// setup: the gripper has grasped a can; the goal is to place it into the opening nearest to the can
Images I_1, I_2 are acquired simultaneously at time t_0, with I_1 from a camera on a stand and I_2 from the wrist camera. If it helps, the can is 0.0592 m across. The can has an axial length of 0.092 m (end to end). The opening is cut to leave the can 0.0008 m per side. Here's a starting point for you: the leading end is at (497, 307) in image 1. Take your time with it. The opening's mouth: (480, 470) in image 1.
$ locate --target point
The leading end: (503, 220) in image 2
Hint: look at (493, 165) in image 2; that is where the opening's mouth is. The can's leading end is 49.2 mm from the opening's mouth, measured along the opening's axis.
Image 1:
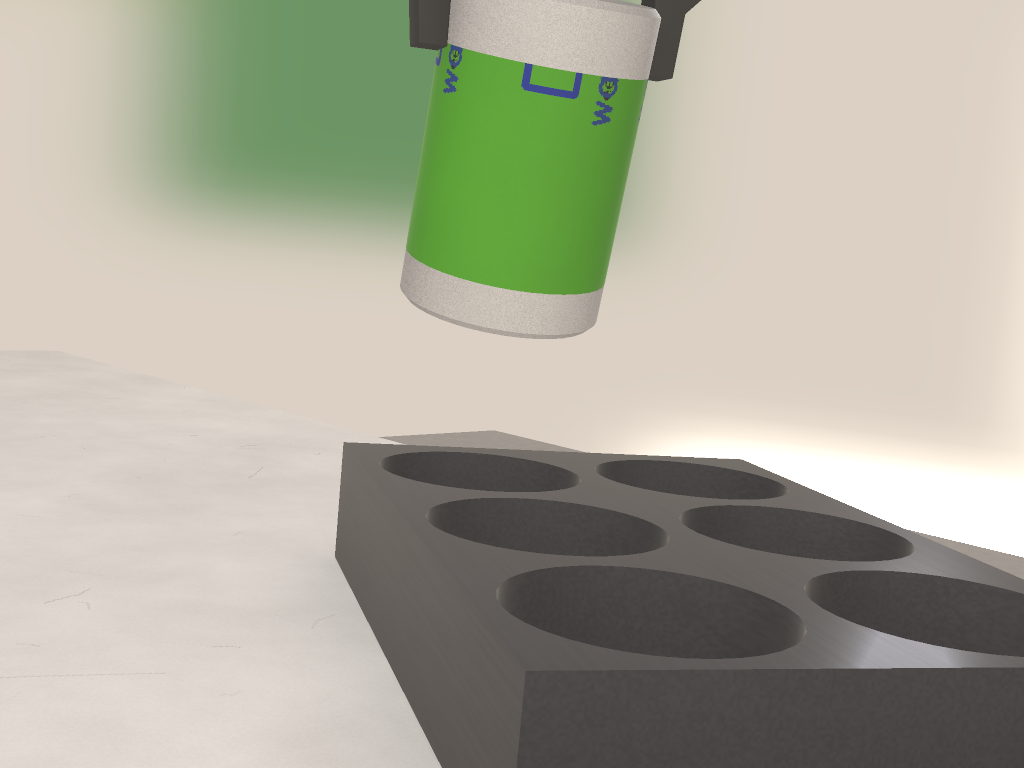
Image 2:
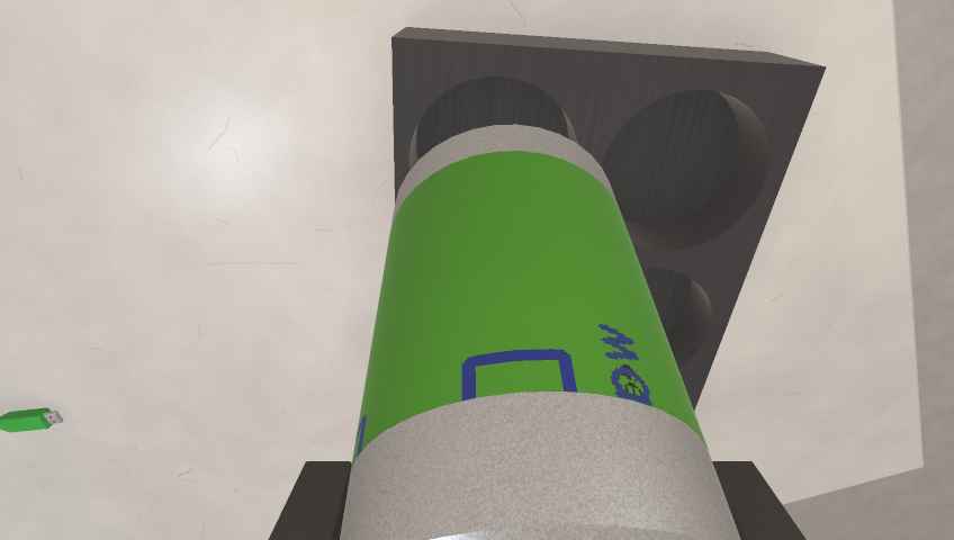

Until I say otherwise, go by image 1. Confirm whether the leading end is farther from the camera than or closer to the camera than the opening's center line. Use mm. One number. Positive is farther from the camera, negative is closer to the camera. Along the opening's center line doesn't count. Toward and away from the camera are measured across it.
1
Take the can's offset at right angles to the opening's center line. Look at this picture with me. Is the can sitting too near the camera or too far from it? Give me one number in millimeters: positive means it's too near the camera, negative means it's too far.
-1 mm
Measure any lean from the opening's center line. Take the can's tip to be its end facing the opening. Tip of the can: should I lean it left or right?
Right.
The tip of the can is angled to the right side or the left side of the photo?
It is angled to the left side.
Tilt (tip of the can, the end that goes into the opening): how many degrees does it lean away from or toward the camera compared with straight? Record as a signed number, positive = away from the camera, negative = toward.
13°
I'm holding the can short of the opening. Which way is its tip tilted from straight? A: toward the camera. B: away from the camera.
B
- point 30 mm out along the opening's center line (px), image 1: (489, 371)
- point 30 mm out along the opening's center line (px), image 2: (496, 197)
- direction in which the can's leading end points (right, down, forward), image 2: [-0.02, -0.69, 0.72]
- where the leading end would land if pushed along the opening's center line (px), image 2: (497, 163)
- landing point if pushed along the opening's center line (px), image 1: (483, 469)
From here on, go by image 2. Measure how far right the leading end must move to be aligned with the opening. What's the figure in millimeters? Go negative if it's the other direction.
-1
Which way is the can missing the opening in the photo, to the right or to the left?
It's missing it to the right.
